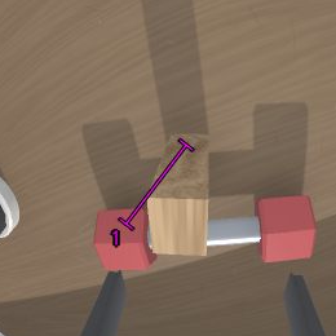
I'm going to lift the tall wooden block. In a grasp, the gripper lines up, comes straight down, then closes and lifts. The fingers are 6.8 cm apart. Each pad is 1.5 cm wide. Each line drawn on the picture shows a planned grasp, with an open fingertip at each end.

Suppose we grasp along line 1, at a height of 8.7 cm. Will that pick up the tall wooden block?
No.
